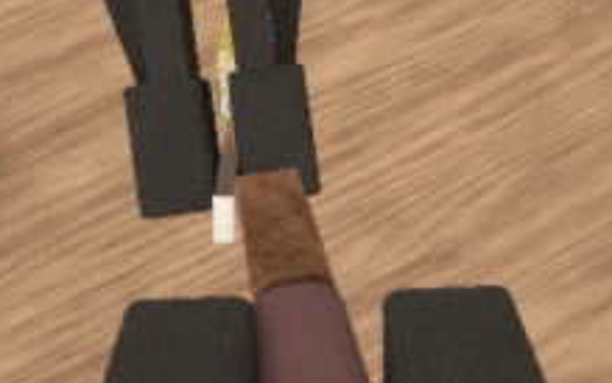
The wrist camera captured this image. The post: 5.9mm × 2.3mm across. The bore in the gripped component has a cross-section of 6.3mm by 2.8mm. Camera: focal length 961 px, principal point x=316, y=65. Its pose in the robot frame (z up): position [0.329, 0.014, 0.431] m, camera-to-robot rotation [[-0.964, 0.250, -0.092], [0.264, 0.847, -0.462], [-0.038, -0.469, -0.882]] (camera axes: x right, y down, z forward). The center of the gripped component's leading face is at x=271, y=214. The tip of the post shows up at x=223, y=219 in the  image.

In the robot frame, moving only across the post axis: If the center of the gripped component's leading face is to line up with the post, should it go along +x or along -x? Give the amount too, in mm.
+x, 7.3 mm
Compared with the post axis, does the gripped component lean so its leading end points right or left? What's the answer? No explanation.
left
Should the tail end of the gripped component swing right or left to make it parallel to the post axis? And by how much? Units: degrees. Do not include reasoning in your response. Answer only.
left, 7°
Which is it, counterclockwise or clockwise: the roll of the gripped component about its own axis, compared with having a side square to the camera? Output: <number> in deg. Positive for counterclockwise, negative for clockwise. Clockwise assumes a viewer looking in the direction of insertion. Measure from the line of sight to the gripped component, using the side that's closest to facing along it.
-5
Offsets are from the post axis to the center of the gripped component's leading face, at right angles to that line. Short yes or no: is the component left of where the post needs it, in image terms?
No
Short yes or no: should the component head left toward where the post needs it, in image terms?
Yes
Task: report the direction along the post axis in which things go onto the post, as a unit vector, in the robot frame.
[-0.14, -0.70, -0.70]
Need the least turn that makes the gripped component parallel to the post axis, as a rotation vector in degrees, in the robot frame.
[1, 5, -5]
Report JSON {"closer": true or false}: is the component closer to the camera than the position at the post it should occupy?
{"closer": true}
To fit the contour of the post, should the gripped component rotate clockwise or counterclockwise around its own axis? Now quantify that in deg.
clockwise, 7°
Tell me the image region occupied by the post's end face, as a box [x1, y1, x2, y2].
[213, 197, 233, 241]
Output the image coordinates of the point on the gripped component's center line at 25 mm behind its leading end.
x=301, y=350
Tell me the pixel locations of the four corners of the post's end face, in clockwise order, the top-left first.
x=213, y=197, x=232, y=197, x=233, y=241, x=213, y=241
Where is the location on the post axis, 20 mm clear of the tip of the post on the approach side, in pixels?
x=208, y=310
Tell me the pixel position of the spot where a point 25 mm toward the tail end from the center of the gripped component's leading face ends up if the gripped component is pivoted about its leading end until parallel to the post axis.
x=263, y=353
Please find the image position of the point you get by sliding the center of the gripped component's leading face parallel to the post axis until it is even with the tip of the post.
x=274, y=169
